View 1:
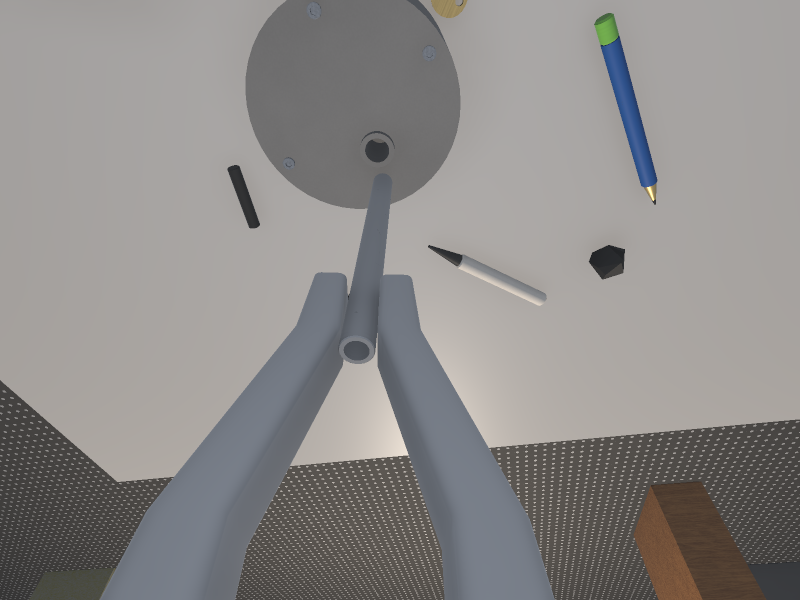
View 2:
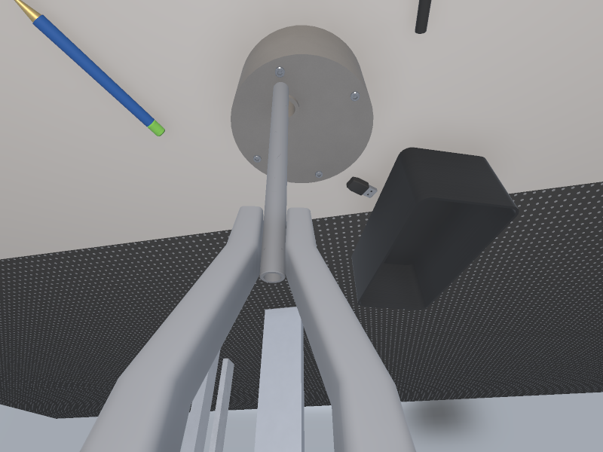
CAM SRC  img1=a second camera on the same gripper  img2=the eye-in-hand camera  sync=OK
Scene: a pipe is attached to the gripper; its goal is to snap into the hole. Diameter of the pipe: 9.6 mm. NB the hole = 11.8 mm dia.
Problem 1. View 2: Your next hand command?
Tilt the pipe's back end 4.9° towards the camera, pivoting on its tip. Move the pipe 4.1 mm right and 14.6 mm away from the camera. Then slide it straight in.
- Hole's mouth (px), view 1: (377, 150)
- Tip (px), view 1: (382, 182)
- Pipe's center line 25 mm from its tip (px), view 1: (379, 201)
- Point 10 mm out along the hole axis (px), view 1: (376, 158)
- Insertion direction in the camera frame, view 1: [0.01, -0.63, 0.78]
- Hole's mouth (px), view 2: (286, 109)
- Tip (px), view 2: (281, 89)
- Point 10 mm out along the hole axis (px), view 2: (285, 117)
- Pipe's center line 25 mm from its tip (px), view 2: (279, 113)
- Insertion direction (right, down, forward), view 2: [-0.01, -0.75, 0.66]
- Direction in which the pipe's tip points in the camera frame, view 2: [-0.01, -0.80, 0.59]
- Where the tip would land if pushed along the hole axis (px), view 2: (281, 86)
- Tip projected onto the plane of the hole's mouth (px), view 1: (383, 179)
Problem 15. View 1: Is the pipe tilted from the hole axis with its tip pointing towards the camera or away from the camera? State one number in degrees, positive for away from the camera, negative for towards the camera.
4.9
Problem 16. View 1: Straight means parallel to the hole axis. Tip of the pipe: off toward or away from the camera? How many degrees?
Away, 4.9°
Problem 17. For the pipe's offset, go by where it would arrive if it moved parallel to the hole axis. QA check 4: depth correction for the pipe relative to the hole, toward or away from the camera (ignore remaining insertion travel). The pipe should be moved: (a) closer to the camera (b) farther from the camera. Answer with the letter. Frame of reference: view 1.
a
